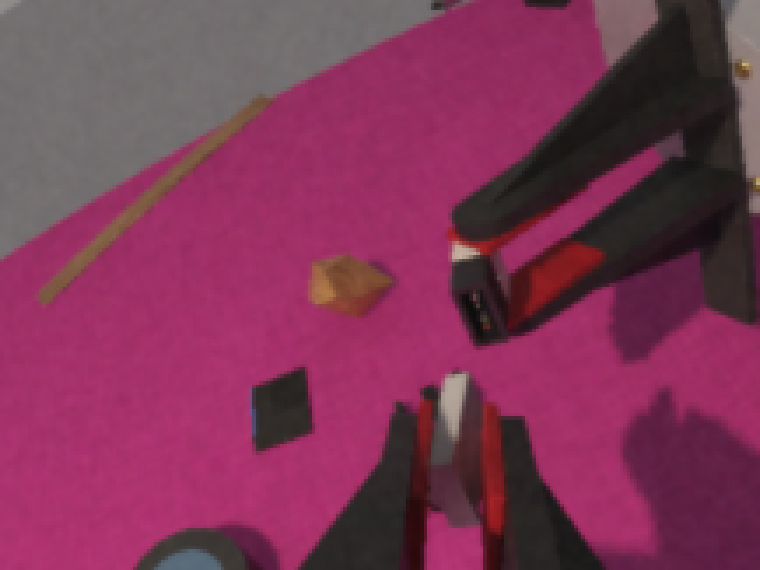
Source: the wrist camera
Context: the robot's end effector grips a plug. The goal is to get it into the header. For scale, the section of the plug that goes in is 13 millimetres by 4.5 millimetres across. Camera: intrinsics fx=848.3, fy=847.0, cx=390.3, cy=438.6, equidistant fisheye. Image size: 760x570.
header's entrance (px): (480, 316)
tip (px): (468, 401)
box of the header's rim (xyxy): [458, 288, 501, 342]
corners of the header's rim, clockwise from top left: (458, 294), (481, 288), (501, 337), (479, 342)
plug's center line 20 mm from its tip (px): (454, 481)
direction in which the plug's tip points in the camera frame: [0.18, -0.68, 0.71]
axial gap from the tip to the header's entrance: 29.8 mm
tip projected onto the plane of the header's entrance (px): (473, 298)
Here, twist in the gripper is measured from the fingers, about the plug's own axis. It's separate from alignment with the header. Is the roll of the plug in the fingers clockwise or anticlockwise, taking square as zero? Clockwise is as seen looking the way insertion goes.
anticlockwise
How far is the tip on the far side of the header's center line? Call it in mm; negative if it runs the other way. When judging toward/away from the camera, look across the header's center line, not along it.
-4.6
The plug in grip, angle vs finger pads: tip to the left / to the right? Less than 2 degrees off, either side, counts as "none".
right
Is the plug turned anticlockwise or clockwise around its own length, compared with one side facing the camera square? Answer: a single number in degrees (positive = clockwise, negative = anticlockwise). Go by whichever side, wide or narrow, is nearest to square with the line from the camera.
-27
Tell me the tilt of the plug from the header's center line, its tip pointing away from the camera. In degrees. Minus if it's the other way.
4
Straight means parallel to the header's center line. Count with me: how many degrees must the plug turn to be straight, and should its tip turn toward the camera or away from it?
4 degrees, toward the camera.
